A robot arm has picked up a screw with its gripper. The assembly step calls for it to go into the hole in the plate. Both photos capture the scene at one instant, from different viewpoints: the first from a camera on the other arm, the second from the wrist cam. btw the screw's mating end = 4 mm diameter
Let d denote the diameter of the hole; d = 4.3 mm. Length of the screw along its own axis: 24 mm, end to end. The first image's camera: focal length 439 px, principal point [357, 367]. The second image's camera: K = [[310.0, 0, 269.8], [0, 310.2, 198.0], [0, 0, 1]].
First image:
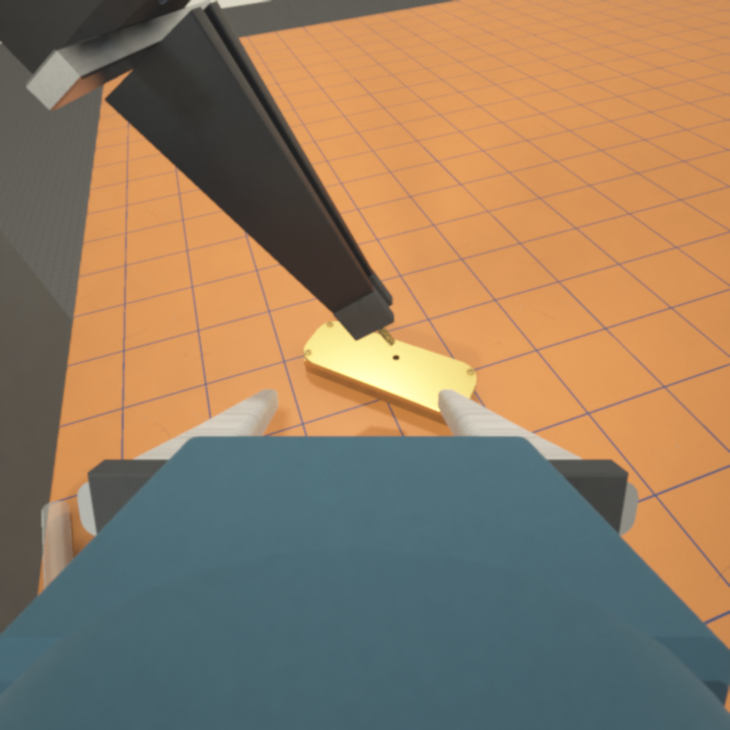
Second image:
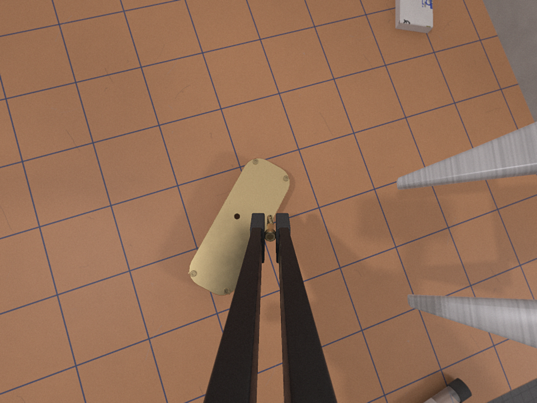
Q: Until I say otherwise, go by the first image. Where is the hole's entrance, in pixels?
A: [396, 357]

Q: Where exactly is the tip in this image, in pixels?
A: [392, 343]

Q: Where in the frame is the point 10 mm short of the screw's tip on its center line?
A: [381, 329]

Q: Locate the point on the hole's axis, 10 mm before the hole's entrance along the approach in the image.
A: [396, 345]

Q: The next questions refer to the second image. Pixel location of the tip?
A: [270, 217]

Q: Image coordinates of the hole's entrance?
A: [237, 216]

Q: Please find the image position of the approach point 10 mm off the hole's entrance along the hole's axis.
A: [237, 215]

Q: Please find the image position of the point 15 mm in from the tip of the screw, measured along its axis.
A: [270, 228]

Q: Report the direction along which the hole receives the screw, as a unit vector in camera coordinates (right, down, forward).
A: [-0.12, 0.13, 0.98]

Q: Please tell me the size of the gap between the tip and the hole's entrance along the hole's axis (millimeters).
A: 33.6 mm

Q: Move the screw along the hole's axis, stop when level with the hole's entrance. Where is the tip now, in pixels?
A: [264, 220]

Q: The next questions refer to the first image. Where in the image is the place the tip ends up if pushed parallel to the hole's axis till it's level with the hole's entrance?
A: [392, 385]

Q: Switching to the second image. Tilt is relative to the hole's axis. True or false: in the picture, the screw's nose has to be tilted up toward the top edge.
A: False

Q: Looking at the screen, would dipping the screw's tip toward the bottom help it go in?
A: Yes

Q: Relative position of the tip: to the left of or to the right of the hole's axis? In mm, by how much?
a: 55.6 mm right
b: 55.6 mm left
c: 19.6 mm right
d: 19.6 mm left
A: c

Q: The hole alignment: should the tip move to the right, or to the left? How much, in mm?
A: left, 19.6 mm

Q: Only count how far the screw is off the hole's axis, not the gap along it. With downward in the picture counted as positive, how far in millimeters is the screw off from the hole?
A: +3.0 mm

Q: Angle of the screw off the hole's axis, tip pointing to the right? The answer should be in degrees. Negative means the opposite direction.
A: +6

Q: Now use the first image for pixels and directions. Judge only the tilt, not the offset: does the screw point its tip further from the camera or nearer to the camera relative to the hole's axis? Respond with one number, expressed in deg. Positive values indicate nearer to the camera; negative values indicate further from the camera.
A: +5

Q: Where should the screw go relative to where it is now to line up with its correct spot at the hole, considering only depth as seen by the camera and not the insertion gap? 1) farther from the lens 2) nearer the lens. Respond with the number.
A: 1

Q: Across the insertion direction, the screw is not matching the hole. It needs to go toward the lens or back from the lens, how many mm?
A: Back from the lens, 19.8 mm.
